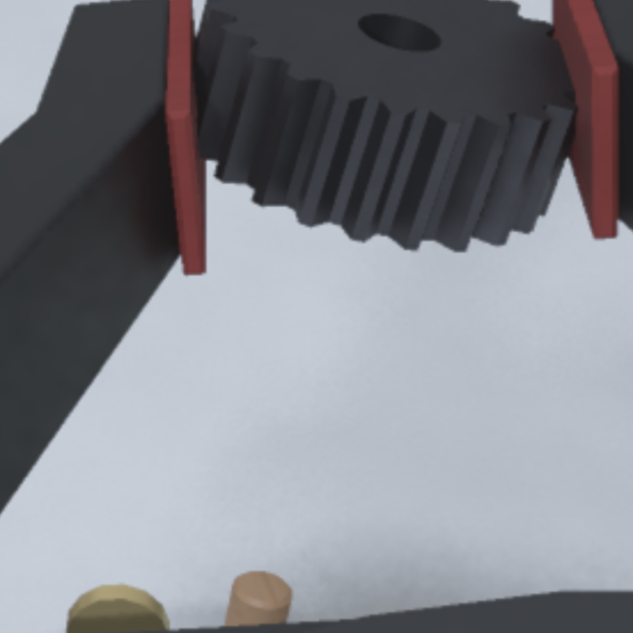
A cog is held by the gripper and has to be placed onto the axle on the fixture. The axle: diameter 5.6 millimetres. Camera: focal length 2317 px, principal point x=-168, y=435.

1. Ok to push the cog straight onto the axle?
No. Tilt the cog's rear end 4.6° left, pivoting on its lower end. Then guide it straight on.
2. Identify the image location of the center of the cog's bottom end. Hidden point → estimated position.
x=361, y=154
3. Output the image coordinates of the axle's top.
x=263, y=586
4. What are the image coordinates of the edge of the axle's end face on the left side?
x=238, y=580
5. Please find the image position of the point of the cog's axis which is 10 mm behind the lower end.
x=396, y=42
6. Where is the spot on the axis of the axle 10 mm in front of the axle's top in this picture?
x=283, y=497
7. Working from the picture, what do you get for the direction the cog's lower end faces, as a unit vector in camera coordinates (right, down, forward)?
[-0.15, 0.81, 0.56]
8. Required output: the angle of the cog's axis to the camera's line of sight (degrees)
65.3°
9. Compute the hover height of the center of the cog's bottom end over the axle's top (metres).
0.0444 m
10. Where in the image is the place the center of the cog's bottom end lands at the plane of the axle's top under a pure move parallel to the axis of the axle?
x=265, y=586
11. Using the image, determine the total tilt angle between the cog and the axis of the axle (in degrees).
4.6°
